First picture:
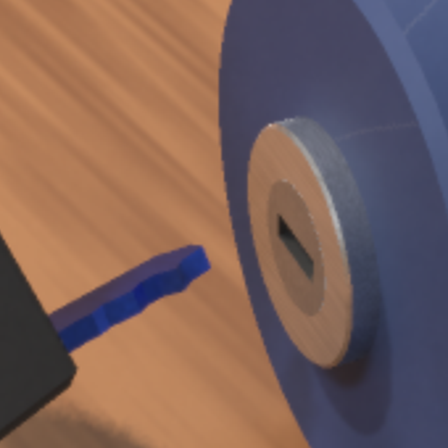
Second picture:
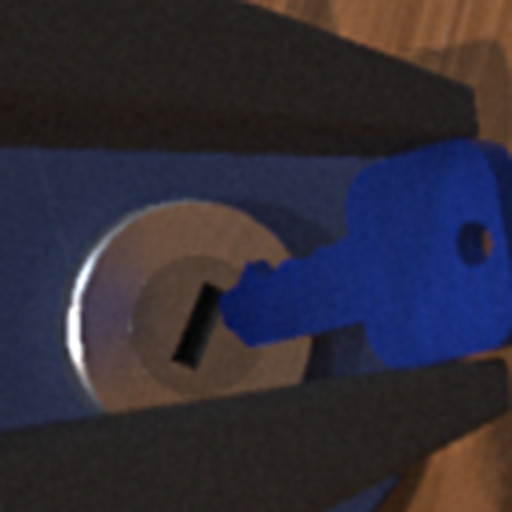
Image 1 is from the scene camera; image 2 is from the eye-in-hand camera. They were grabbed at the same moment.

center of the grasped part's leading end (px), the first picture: (201, 256)
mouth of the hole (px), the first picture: (295, 248)
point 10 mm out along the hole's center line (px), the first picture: (205, 272)
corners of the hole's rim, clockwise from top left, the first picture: (279, 212), (313, 261), (312, 284), (278, 235)
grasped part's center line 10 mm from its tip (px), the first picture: (119, 301)
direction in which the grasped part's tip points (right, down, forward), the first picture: [0.84, -0.49, 0.24]
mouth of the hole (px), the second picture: (200, 326)
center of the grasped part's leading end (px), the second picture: (231, 309)
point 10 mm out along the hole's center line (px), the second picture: (249, 323)
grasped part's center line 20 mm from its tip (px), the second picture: (377, 271)
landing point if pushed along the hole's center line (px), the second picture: (179, 313)
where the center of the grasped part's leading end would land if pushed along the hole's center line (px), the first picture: (297, 230)

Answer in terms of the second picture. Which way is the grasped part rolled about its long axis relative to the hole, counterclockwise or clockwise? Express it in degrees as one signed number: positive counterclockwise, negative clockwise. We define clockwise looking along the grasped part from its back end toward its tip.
30

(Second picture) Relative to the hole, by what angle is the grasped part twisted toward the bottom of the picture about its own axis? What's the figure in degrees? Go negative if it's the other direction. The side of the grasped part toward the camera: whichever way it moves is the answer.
30

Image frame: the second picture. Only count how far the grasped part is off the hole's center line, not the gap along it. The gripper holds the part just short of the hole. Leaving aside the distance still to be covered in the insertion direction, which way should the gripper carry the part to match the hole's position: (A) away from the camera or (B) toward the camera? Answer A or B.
A

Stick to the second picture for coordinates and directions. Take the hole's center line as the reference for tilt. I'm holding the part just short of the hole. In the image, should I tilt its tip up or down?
Up

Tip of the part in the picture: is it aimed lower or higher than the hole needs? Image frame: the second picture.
lower

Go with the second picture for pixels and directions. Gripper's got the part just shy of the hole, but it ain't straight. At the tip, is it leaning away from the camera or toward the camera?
Toward

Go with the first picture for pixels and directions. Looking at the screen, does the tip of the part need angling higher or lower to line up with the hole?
Lower

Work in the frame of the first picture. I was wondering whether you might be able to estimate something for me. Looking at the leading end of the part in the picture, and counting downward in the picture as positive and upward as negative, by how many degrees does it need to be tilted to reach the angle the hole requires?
+13°
